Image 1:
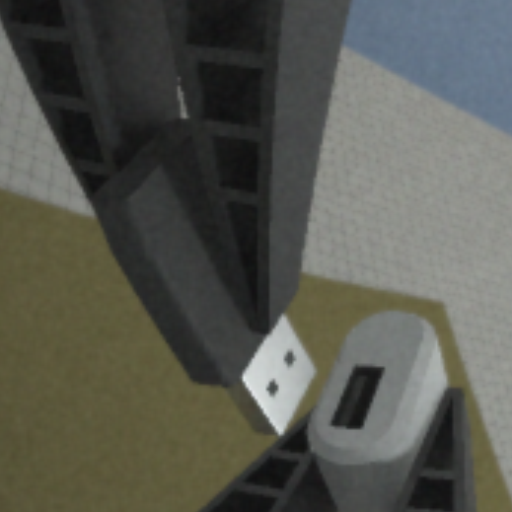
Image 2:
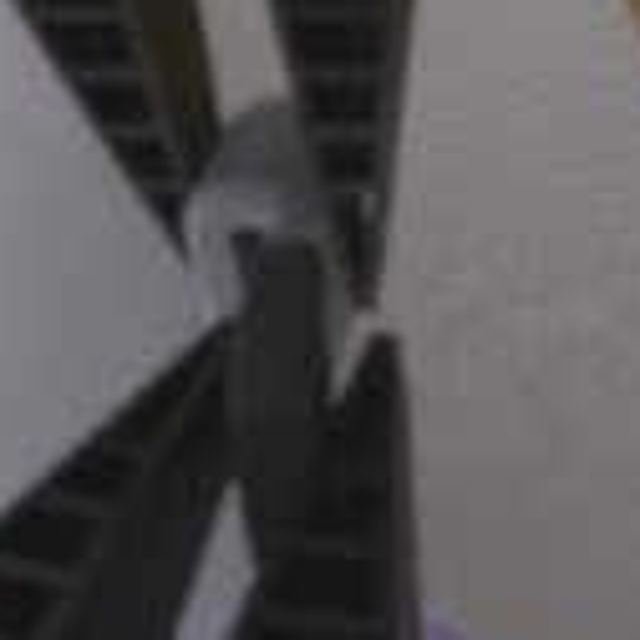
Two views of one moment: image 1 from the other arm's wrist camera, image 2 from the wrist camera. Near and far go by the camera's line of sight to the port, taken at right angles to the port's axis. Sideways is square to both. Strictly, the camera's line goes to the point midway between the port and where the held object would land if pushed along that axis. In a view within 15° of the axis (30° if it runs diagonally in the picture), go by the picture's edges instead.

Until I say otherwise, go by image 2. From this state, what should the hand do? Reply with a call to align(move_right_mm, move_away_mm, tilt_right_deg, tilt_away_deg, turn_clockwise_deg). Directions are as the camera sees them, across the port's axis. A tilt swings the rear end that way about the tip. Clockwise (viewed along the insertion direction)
align(-2.9, 9.5, -7, 7, -6)
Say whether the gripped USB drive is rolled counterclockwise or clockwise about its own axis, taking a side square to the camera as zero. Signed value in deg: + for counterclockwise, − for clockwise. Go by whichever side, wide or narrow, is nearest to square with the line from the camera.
9
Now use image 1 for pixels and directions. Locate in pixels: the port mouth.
(357, 396)
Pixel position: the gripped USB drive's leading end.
(286, 401)
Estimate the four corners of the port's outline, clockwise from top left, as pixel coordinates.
(354, 364), (385, 367), (361, 430), (329, 426)
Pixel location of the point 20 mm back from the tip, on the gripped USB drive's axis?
(216, 287)
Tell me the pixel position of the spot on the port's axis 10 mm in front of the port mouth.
(341, 343)
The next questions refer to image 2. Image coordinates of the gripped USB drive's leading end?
(297, 250)
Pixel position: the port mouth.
(258, 275)
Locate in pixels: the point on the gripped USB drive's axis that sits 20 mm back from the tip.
(287, 366)
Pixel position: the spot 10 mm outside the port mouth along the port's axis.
(237, 332)
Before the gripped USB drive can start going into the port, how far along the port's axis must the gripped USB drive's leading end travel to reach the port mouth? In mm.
5 mm
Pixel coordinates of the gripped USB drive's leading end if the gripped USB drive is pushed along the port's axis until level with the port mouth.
(307, 222)
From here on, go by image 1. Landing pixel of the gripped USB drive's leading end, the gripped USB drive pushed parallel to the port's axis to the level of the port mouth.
(297, 427)
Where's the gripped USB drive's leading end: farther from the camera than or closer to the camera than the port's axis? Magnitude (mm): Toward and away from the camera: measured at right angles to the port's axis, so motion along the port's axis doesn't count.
2 mm closer
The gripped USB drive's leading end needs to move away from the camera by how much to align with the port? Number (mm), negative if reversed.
2
